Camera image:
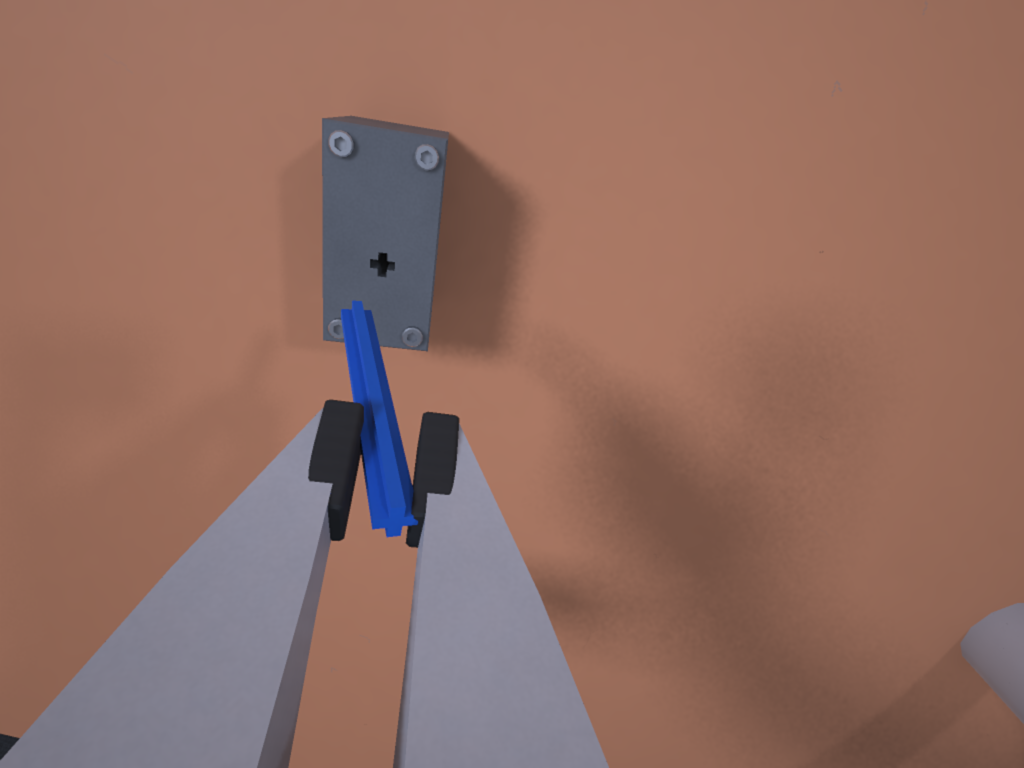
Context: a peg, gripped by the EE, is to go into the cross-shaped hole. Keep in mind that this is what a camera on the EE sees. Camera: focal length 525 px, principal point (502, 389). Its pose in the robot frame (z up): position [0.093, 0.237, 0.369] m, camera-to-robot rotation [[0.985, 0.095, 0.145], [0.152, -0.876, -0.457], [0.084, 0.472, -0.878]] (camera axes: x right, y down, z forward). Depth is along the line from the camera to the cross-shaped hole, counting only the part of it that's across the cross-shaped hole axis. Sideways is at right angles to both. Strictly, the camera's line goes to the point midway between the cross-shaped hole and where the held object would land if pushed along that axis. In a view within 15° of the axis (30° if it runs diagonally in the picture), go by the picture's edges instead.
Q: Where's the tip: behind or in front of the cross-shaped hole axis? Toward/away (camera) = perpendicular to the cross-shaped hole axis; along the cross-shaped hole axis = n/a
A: behind

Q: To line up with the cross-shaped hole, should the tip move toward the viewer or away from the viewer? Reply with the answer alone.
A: toward

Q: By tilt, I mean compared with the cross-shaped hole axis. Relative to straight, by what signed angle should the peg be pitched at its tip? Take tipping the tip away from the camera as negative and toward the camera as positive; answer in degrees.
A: -4.0°

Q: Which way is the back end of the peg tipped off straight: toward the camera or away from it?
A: The back end is tipped away from the camera.

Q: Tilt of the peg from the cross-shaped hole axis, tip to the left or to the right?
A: left

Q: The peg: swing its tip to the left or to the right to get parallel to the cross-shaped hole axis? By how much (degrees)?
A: right, 16.8°

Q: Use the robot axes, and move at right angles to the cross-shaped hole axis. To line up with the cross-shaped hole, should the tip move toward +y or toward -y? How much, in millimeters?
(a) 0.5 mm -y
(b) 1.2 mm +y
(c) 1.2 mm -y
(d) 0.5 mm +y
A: b

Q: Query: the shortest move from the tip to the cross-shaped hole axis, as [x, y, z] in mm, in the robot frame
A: [1.6, 1.2, 0.0]

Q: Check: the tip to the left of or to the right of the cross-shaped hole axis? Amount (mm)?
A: left, 1.0 mm

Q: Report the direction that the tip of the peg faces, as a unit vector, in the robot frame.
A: [-0.25, 0.16, -0.96]

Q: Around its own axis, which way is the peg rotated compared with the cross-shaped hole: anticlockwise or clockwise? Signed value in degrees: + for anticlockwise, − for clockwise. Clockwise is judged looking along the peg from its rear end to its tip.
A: -2.4

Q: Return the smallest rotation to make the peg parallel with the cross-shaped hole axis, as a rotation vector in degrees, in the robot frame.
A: [-9, -14, 0]

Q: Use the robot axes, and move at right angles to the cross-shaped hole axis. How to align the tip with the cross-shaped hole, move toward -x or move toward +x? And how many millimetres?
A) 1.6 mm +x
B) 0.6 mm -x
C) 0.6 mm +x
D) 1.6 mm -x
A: A

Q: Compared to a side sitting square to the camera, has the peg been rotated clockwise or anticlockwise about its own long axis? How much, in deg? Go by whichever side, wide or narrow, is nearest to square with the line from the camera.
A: clockwise, 12.6°
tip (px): (356, 313)
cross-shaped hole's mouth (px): (382, 264)
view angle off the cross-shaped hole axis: 16.7°
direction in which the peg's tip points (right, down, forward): [-0.30, -0.62, 0.73]
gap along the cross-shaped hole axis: 41.0 mm
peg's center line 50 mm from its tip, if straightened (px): (306, 421)
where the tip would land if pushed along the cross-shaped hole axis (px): (377, 268)
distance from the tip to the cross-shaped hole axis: 2.0 mm
